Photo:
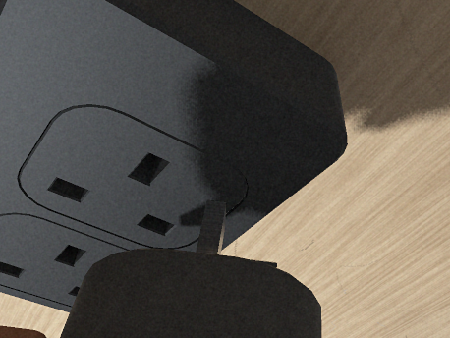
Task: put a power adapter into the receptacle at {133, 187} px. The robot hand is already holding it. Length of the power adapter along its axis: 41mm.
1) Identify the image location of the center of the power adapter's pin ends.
[215, 233]

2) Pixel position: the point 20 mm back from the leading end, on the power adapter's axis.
[199, 322]

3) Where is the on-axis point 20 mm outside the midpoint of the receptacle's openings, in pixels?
[112, 272]

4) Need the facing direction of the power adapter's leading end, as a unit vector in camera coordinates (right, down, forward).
[0.10, -0.62, 0.78]

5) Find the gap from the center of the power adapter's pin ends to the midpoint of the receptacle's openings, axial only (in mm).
6 mm

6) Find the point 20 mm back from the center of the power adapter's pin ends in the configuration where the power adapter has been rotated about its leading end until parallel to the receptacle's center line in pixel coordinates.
[208, 325]

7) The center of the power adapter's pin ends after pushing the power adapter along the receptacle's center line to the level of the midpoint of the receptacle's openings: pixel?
[218, 209]

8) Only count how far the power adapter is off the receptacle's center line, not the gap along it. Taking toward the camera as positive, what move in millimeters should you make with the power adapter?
4 mm

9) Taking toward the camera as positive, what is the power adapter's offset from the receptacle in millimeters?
-4 mm

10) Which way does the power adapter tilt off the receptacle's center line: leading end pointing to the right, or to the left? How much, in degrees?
right, 4.9°

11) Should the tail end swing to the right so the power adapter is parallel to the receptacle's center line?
yes

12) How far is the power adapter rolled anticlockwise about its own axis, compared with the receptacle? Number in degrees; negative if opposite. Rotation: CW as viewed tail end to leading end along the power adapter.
32.5

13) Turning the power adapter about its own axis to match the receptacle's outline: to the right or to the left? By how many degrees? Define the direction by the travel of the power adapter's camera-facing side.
right, 32.5°

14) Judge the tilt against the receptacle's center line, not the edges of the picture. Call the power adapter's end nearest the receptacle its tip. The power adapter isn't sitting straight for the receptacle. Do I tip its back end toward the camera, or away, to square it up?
Away

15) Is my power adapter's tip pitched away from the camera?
Yes.

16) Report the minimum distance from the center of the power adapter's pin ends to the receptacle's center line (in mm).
20 mm

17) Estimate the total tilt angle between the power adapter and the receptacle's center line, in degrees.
5.5°
